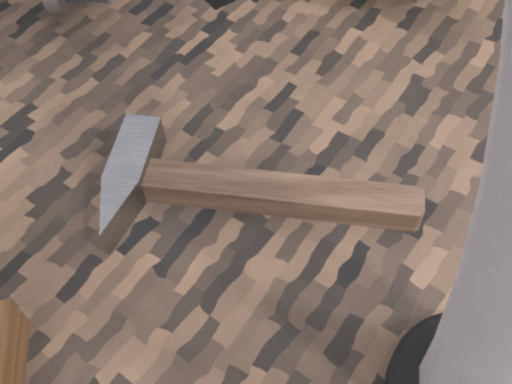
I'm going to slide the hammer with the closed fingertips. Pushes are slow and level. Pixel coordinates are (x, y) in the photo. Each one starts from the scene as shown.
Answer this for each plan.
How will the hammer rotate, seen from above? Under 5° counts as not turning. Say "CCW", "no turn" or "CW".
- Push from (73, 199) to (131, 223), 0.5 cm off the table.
CCW
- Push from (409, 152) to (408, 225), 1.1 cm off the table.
CW
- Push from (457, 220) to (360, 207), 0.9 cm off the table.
no turn
